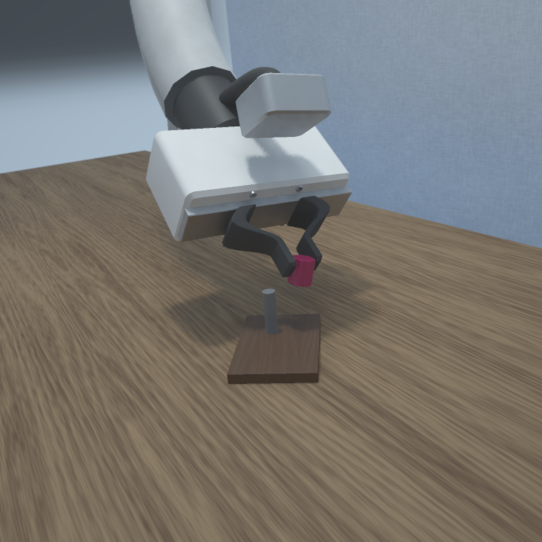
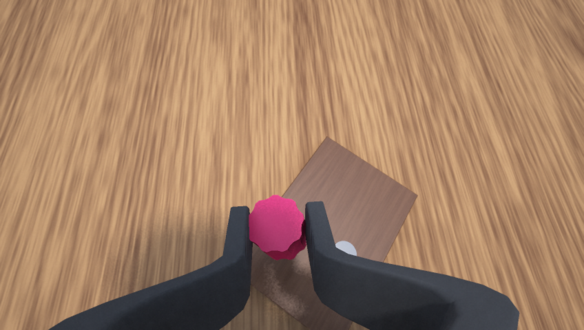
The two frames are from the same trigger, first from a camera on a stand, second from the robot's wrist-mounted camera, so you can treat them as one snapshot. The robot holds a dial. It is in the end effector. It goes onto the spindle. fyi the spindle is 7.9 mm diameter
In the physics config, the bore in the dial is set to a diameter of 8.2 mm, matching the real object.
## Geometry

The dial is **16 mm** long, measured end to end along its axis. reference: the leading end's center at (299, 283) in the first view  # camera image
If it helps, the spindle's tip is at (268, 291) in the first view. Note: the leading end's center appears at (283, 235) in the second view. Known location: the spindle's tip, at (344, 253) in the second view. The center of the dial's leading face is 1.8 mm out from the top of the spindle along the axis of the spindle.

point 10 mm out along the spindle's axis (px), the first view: (267, 275)
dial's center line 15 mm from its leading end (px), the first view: (303, 259)
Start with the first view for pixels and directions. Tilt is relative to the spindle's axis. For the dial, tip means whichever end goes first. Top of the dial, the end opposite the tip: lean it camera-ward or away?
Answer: Camera-ward
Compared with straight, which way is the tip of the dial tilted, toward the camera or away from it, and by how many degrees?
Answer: Toward the camera, 5°
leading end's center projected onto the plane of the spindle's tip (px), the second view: (283, 236)
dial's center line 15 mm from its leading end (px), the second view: (275, 223)
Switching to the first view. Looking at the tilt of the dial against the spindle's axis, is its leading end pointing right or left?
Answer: left
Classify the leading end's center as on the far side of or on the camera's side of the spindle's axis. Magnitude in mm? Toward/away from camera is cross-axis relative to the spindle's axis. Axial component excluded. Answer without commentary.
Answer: far side, 4.5 mm
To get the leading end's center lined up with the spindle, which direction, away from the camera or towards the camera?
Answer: towards
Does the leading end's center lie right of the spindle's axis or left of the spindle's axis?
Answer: right
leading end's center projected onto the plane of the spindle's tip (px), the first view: (299, 285)
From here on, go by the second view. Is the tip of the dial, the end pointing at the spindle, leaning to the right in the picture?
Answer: Yes
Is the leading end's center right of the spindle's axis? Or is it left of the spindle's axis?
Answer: left
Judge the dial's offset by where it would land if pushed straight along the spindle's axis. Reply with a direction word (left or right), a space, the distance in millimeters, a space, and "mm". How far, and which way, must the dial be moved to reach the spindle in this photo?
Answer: right 19.0 mm
